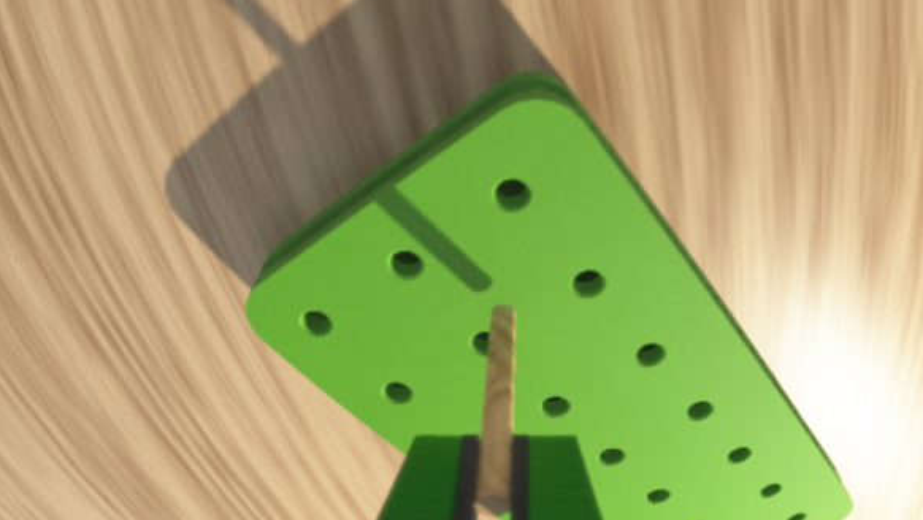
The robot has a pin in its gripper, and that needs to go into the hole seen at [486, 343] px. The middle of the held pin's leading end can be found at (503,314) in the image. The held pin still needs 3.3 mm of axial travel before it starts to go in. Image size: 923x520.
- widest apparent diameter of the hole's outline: 29 px
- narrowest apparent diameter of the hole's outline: 22 px
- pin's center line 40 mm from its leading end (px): (494,483)
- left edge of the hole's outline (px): (471,344)
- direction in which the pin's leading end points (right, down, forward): [0.00, -0.33, 0.95]
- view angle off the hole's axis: 41.8°
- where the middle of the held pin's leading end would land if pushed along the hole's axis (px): (502,303)
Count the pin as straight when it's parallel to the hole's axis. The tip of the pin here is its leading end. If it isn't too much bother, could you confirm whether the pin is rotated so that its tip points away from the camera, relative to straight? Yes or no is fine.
Yes
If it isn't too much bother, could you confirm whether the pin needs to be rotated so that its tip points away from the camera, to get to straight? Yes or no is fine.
No
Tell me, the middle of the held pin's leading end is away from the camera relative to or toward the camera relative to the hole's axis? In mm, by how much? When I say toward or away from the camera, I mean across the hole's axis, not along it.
toward, 10 mm
